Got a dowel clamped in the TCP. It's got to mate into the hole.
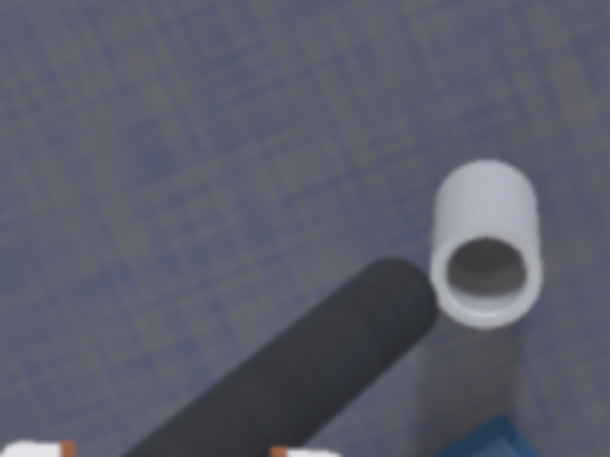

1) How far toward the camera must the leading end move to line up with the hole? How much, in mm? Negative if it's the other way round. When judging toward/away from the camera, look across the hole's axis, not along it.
-11
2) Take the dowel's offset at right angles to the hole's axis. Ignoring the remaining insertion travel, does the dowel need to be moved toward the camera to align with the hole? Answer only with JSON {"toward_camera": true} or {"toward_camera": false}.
{"toward_camera": false}
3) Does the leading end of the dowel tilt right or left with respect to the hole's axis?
Right
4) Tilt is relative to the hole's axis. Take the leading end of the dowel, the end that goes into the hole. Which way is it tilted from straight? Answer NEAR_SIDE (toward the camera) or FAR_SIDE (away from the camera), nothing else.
FAR_SIDE
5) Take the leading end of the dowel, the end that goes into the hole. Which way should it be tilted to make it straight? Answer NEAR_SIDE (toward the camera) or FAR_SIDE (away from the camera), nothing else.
NEAR_SIDE
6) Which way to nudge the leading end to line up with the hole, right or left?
Right
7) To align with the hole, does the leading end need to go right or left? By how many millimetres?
Right, 10 mm
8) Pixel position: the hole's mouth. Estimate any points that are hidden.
x=485, y=276
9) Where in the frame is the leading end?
x=395, y=301
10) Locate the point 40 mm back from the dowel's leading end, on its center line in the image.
x=228, y=441
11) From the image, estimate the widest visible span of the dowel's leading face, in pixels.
93 px
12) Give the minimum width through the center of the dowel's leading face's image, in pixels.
81 px
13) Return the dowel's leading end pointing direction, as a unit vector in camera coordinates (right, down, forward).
[0.45, -0.35, 0.82]
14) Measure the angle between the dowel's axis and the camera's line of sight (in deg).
29°
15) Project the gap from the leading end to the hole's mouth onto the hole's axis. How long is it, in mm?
37 mm
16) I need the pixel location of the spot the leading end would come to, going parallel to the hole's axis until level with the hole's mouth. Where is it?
x=407, y=185
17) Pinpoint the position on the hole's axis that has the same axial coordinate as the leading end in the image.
x=486, y=404
